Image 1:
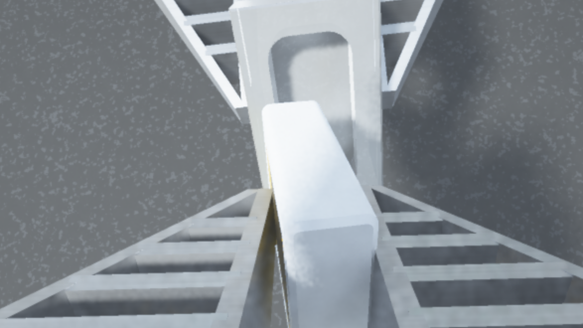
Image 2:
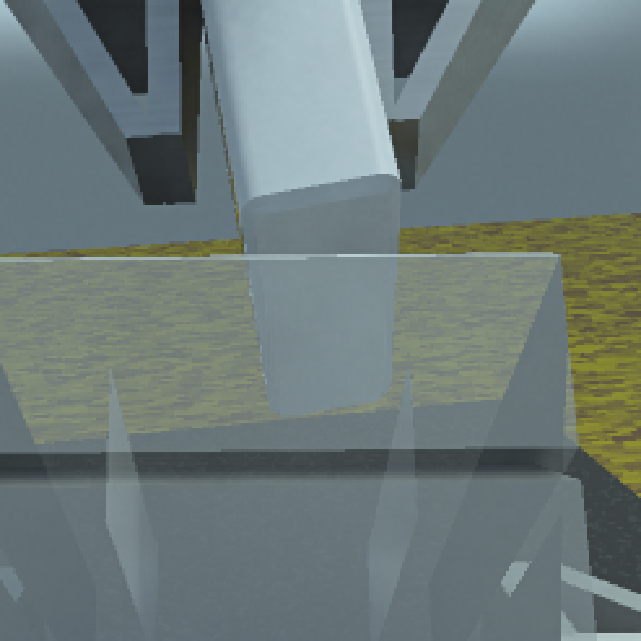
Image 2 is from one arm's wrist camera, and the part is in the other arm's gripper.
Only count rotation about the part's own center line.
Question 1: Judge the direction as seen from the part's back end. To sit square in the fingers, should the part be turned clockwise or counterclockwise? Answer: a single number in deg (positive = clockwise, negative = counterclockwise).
0.0
